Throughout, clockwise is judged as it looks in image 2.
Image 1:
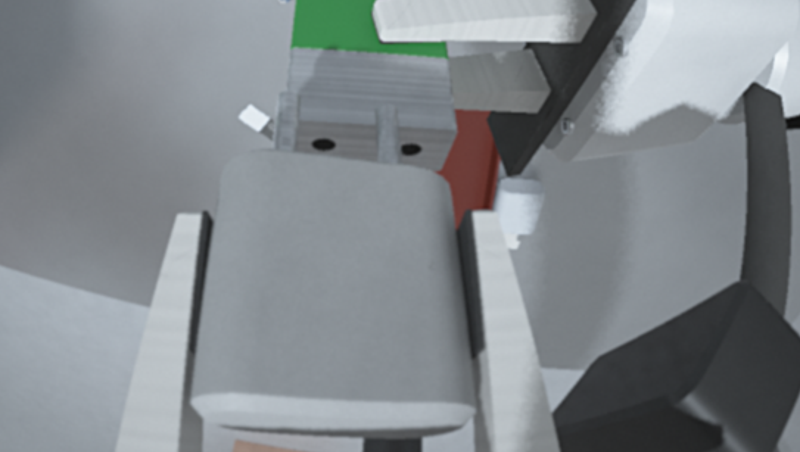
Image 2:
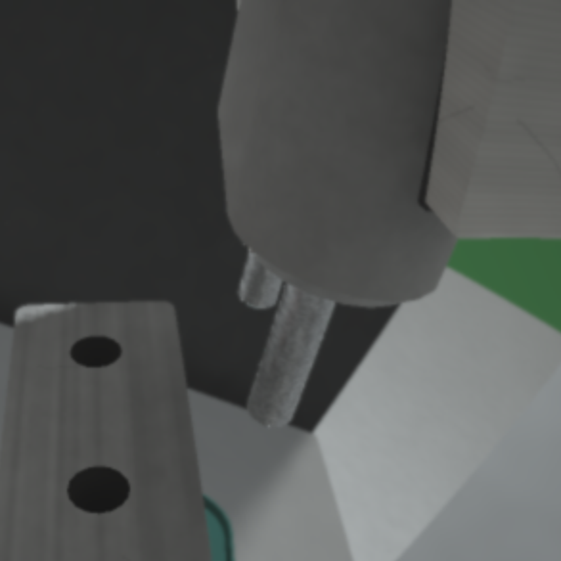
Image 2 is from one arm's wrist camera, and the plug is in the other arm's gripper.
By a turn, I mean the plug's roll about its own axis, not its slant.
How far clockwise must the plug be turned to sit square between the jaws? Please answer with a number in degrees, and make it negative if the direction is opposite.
-12
